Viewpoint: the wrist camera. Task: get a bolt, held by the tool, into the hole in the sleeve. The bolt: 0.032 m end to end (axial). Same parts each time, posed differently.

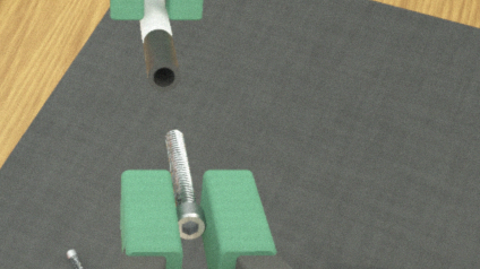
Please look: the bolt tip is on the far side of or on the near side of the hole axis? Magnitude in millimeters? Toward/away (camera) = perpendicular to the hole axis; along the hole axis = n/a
0.0 mm
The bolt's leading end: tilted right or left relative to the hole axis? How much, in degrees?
0 deg
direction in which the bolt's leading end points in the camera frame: [-0.03, -0.57, 0.82]
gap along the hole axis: 28.4 mm

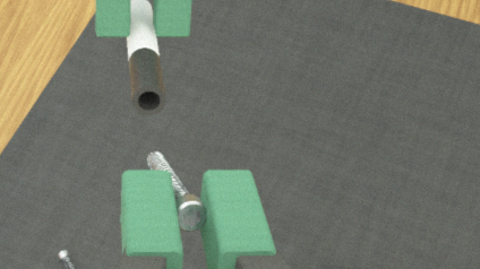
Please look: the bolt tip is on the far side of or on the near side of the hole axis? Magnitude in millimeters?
far side, 1.8 mm
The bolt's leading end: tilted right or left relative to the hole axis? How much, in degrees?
left, 10 deg
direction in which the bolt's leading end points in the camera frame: [-0.17, -0.35, 0.92]
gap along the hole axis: 22.2 mm

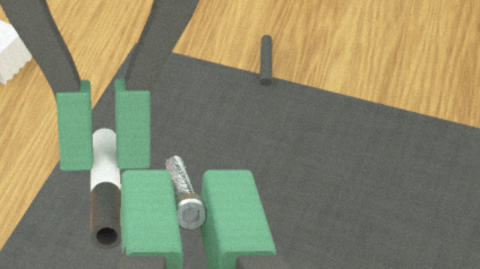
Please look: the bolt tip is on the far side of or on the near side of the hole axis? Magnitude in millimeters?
near side, 25.8 mm
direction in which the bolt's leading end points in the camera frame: [-0.02, -0.31, 0.95]
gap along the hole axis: 11.3 mm

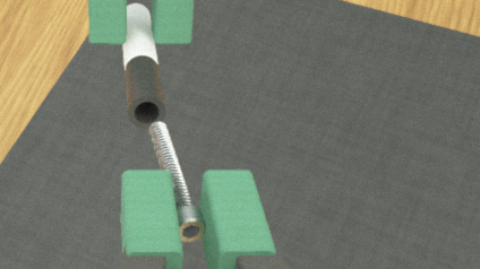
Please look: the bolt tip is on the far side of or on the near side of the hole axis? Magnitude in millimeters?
far side, 1.7 mm
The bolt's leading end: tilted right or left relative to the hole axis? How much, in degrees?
left, 6 deg
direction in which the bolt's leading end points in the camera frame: [-0.15, -0.65, 0.74]
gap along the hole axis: 4.5 mm

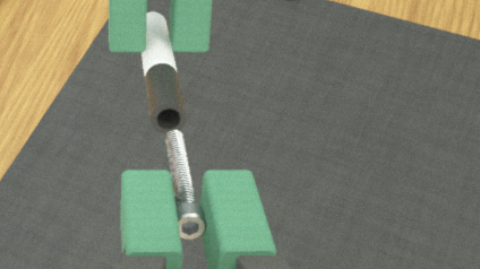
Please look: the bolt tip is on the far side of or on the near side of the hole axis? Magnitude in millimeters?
near side, 0.2 mm
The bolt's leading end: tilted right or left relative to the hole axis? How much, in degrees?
0 deg
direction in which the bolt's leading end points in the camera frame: [-0.03, -0.57, 0.82]
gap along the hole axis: 8.3 mm

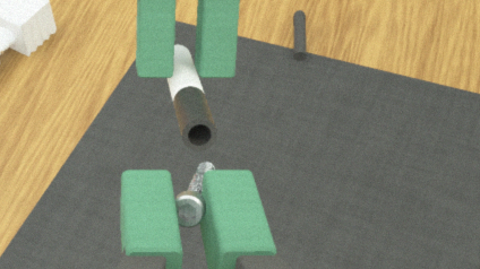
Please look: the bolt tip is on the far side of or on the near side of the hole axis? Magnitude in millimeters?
far side, 3.8 mm
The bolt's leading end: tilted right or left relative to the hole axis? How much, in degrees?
right, 10 deg
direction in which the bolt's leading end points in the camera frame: [0.22, -0.25, 0.94]
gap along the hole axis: 10.1 mm

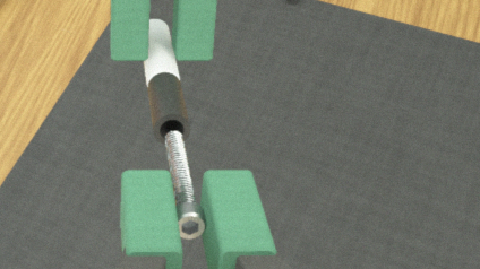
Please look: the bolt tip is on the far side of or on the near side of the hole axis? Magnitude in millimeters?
near side, 0.1 mm
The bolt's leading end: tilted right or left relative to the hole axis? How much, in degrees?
0 deg
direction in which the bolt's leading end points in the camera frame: [-0.03, -0.56, 0.83]
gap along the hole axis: 3.4 mm

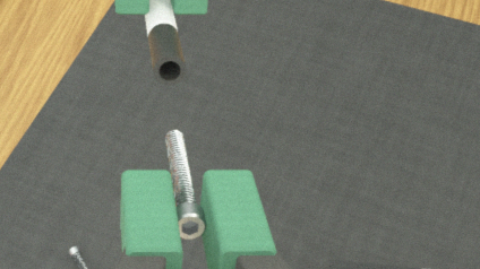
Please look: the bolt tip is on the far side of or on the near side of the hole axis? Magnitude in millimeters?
far side, 1.0 mm
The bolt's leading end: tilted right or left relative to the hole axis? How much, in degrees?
0 deg
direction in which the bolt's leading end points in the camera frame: [-0.03, -0.57, 0.82]
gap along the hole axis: 29.2 mm
